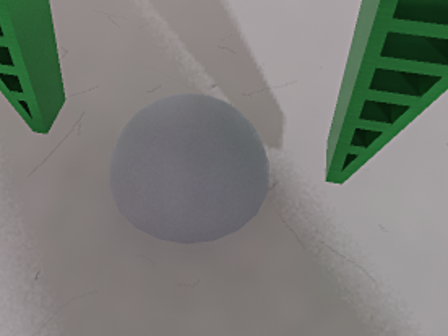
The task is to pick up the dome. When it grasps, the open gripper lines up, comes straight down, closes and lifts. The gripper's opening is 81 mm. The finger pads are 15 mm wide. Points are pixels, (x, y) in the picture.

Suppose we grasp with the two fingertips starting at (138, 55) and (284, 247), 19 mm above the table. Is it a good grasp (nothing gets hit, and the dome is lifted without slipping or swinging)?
No.
